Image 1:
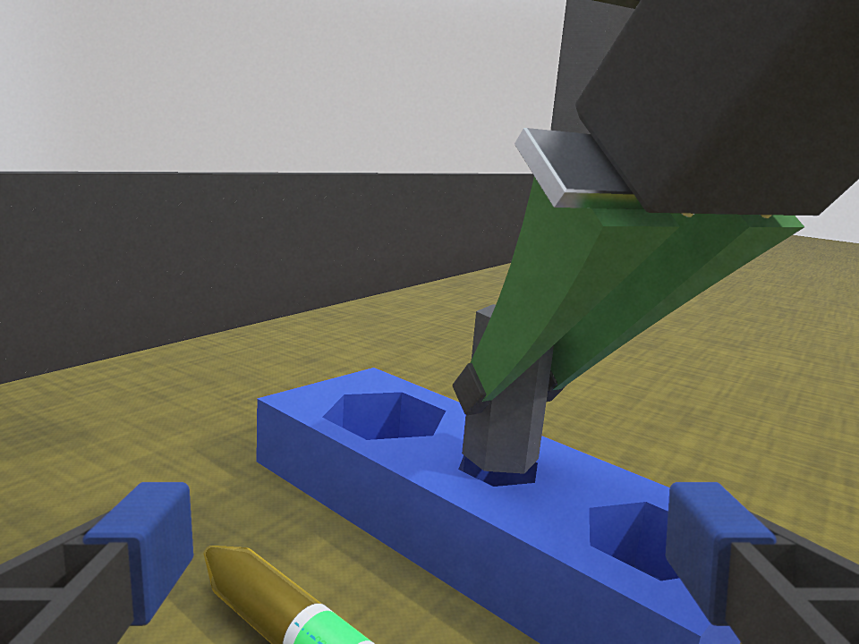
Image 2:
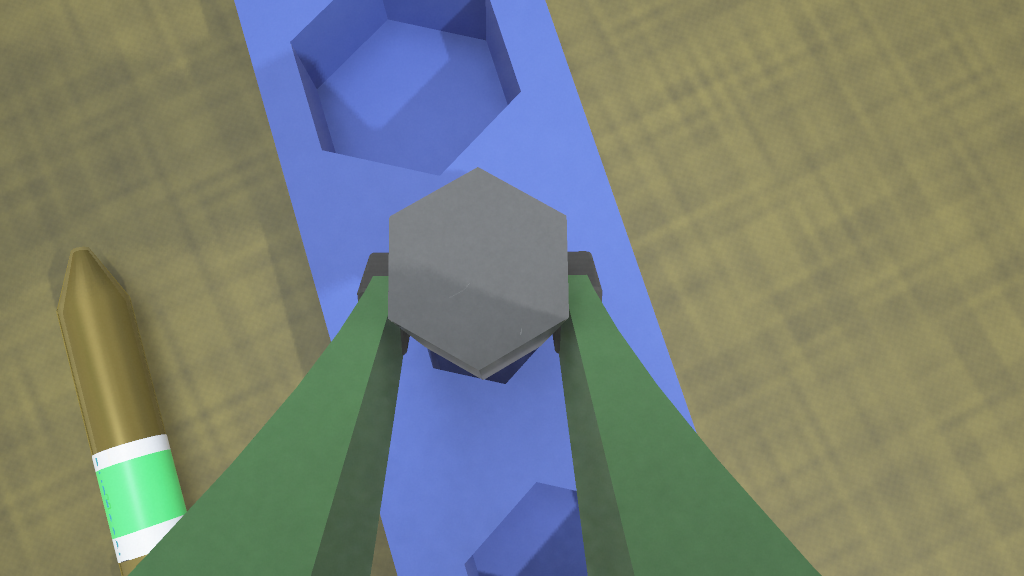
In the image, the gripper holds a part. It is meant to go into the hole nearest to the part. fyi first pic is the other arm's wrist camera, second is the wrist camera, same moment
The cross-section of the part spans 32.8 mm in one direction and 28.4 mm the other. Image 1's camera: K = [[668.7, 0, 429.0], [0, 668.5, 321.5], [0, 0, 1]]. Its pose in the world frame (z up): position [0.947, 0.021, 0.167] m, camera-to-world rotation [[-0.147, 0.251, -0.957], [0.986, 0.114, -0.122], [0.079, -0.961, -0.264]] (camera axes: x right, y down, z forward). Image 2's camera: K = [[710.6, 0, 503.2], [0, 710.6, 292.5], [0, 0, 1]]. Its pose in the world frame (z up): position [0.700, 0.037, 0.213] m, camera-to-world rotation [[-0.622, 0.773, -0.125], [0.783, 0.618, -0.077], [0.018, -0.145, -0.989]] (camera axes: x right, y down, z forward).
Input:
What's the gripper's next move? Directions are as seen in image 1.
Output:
Roll the part 17° counterclockwise, as seen from its back end. Then slide it straight in.
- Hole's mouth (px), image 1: [498, 466]
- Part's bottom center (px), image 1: [500, 456]
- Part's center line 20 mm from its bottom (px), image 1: [505, 412]
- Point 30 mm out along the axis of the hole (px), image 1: [506, 400]
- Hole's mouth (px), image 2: [483, 313]
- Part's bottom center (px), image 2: [482, 312]
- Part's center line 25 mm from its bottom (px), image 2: [481, 298]
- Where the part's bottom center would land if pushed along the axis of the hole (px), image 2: [483, 315]
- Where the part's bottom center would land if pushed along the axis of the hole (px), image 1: [499, 466]
